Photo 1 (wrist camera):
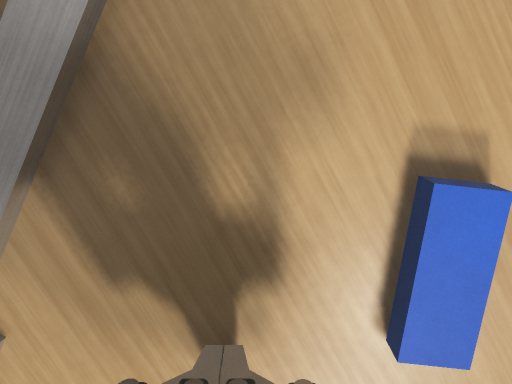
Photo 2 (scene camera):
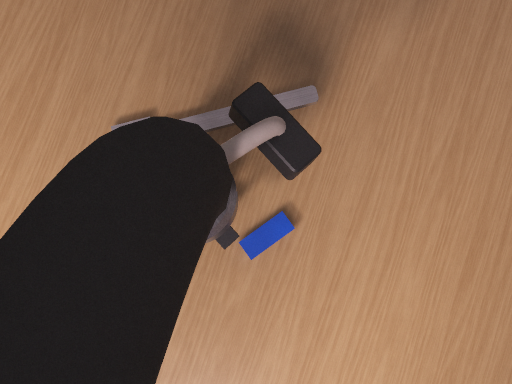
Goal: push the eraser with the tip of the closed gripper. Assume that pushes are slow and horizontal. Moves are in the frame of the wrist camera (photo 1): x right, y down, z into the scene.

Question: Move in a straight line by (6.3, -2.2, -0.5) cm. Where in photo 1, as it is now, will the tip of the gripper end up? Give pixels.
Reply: (452, 293)

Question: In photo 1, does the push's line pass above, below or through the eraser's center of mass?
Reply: Below it

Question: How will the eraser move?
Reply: It slides, and turns counterclockwise by about 35° (seen from above).

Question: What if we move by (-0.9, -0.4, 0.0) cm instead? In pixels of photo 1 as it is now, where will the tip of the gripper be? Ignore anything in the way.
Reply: (191, 350)

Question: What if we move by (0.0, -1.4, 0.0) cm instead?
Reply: (224, 317)
